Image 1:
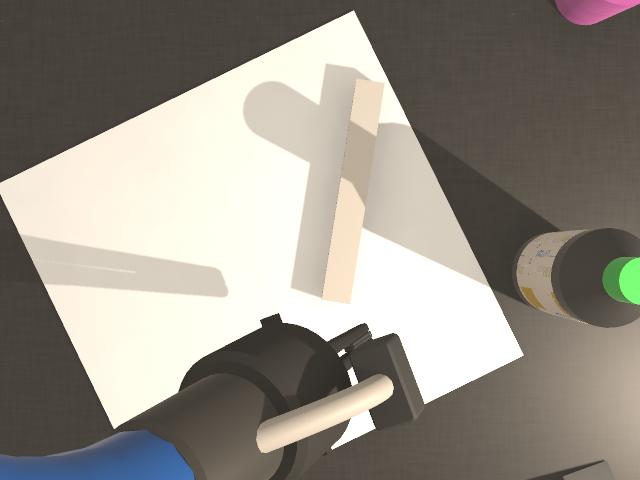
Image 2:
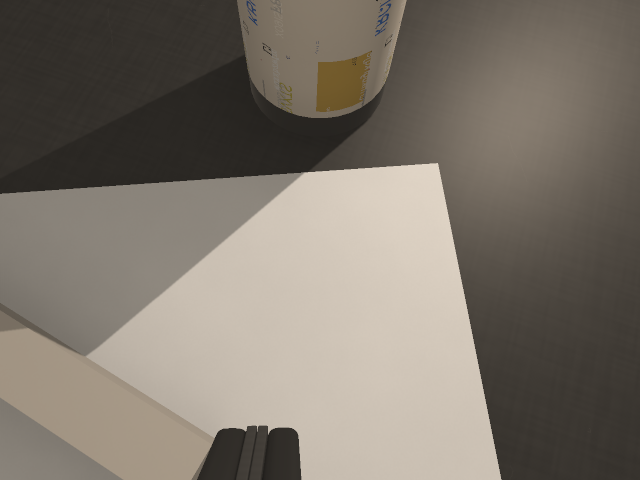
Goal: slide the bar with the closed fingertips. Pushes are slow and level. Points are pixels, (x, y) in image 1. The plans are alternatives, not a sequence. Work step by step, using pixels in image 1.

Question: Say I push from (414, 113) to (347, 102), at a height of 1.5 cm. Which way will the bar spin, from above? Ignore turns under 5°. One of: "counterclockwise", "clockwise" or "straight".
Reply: Center of mass: (352, 192)
Looking along the push, its line passes 7.0 cm right of the center of mass.
Pushing on the right turns it counterclockwise.
Answer: counterclockwise

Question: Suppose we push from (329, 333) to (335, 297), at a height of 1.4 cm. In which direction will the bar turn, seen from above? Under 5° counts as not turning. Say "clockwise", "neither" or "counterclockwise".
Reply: Center of mass: (352, 192)
The line of the push goes through the center of mass.
That leaves almost no lever to turn it.
Answer: neither

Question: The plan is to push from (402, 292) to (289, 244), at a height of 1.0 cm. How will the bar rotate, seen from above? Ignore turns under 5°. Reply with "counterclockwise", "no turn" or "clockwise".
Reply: Center of mass: (352, 192)
Looking along the push, its line passes 5.9 cm left of the center of mass.
Pushing on the left turns it clockwise.
Answer: clockwise
